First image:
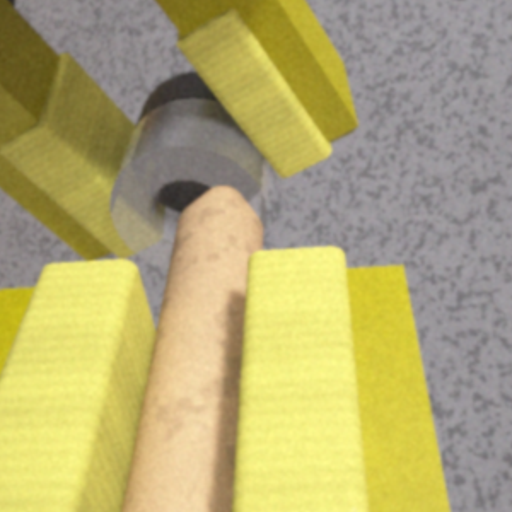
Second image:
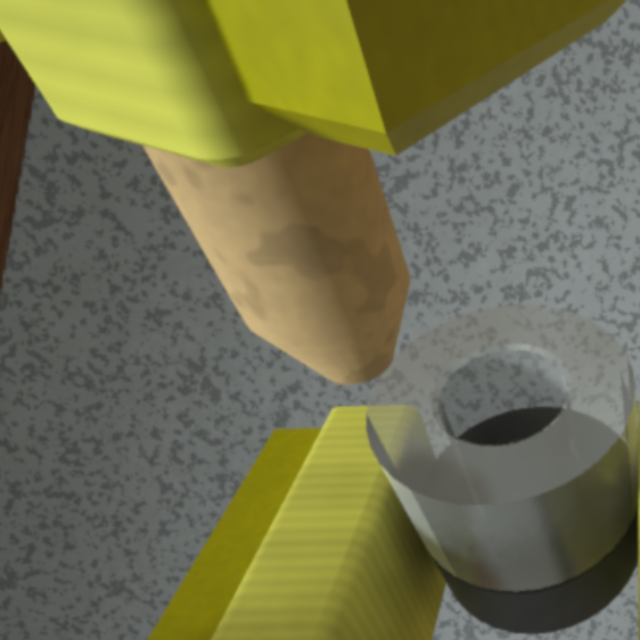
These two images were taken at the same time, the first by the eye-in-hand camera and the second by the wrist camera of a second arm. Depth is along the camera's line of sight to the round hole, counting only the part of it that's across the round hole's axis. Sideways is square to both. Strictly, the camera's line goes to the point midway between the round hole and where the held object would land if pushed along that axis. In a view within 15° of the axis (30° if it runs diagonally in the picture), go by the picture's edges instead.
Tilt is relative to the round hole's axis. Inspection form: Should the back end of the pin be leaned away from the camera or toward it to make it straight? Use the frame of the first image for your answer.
The back end should be leaned 2° toward the camera.
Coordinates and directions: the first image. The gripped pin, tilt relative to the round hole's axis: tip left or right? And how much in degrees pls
Left, 1°
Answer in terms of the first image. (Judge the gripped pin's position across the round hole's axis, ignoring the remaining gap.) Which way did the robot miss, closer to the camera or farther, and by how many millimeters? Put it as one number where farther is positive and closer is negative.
-8.0 mm
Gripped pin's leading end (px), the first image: (223, 201)
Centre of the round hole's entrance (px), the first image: (189, 214)
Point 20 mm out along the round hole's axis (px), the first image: (169, 313)
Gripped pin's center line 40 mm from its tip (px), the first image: (189, 496)
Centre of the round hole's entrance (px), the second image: (502, 391)
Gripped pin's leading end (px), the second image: (359, 361)
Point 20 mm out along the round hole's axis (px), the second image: (438, 164)
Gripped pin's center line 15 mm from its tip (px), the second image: (270, 159)
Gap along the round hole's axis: 6.9 mm
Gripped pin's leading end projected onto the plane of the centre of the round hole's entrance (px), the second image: (390, 423)
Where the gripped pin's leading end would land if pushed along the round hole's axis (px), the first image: (227, 171)
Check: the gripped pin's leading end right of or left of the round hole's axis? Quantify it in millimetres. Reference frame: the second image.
Left, 9.0 mm
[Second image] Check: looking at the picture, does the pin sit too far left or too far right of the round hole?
Too far left
